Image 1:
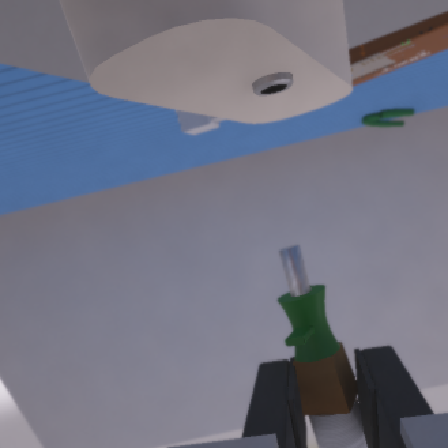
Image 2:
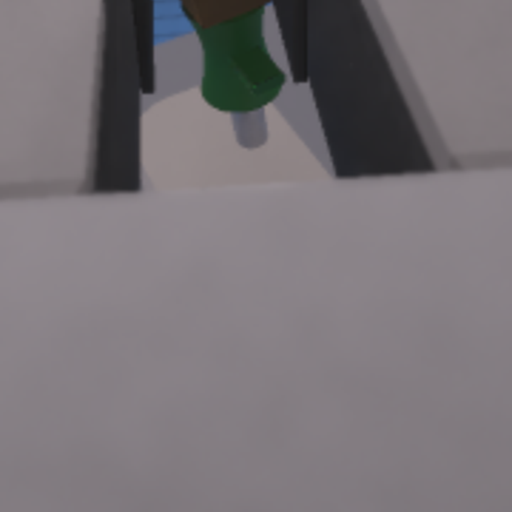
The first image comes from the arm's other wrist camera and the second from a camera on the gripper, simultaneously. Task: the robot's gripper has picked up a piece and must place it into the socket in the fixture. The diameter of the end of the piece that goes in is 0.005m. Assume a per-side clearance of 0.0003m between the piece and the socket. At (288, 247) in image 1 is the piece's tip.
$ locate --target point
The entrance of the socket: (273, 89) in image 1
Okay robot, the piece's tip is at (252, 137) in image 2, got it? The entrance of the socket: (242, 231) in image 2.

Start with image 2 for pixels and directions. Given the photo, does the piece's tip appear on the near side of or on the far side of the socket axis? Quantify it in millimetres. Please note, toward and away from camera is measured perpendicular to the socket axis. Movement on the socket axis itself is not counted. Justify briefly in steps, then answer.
Image 2: leading end at (252, 137), socket at (242, 231)
Image 1: leading end at (288, 247), socket at (273, 89)
Let g be the gap along the axis, d the offset away from image 2's camera, and s the offset to the right in image 2
s ≈ 3.5 mm
In image 2 it looks 12.9 mm out along the axis: 0.64 g + 0.76 d - 0.01 s = 12.9
In image 1 it looks 27.3 mm out along the axis: 0.98 g + 0.21 d = 27.3
Solving: g = 29.5 mm, d = -7.9 mm
Answer: 7.9 mm to the near side

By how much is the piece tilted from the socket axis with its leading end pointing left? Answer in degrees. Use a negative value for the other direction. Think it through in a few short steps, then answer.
Leading end at (252, 137)
20 mm back along its center line: (230, 31)
If it were straight, that would be at (239, 29)
The difference has a component of 9.4 px left
At about 7.22 px/mm, that's 9.4 / 7.22 = 1.3 mm
Its rear end leans asin(1.3 / 20) = 4° that way, so its leading end points right
Answer: -4

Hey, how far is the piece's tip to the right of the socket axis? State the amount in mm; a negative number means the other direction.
+3.5
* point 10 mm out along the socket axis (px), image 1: (284, 145)
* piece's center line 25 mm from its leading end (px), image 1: (316, 349)
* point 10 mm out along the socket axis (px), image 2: (236, 191)
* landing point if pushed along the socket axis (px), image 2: (267, 268)
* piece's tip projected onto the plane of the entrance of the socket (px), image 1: (253, 82)
